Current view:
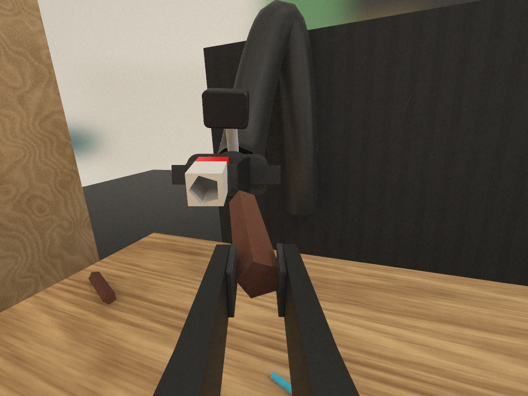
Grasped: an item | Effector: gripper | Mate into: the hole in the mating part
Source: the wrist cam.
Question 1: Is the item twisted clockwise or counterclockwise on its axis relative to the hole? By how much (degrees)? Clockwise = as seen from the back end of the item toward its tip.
Clockwise, 3.1°
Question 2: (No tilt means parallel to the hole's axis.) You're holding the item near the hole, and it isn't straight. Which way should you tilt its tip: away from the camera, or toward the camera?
toward
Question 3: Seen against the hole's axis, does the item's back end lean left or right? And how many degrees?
Right, 6.0°
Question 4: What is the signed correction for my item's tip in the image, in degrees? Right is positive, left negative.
6.0°
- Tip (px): [242, 202]
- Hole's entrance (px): [204, 190]
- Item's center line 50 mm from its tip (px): [252, 245]
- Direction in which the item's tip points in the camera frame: [-0.14, -0.35, 0.93]
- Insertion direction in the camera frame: [-0.02, -0.38, 0.92]
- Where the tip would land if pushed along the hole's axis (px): [243, 200]
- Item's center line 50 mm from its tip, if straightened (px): [237, 250]
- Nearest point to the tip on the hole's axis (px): [203, 191]
